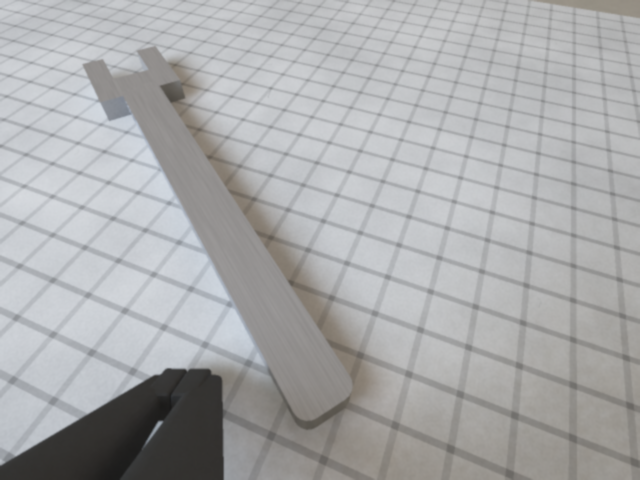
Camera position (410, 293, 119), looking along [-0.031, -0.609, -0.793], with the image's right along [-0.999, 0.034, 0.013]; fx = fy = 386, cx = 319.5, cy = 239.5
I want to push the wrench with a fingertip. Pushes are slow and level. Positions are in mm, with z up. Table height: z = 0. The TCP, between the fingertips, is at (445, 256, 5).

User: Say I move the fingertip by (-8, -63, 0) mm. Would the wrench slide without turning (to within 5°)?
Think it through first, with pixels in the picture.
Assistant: The push goes from (188, 380) to (238, 215).
In the picture, it goes mostly up.
The center of mass is at (183, 164).
The push's line passes right of the center of mass.
Pushing up, right of the center of mass, turns it counterclockwise.
Answer: No
